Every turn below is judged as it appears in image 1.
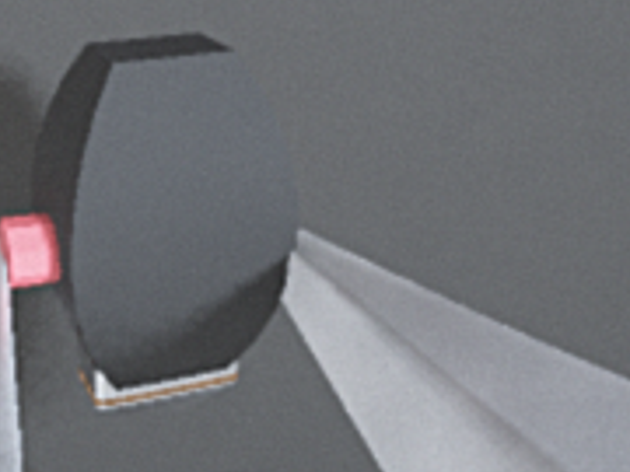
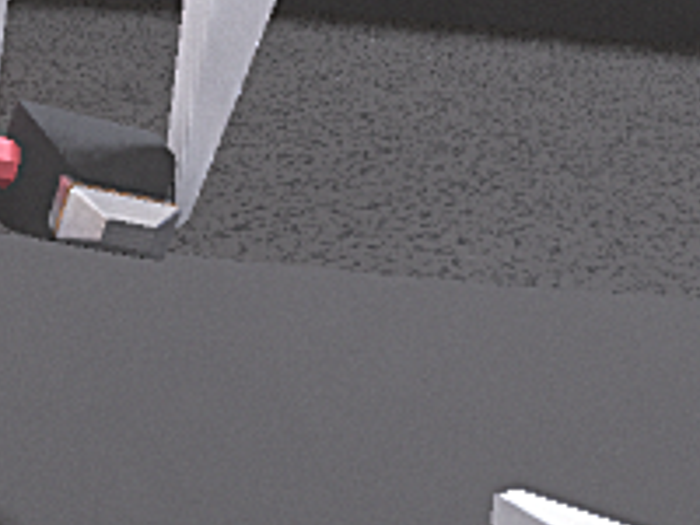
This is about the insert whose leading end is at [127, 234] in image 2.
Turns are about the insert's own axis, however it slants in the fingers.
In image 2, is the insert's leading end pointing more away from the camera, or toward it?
Toward
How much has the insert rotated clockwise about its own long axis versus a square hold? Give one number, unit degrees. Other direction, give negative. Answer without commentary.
-10
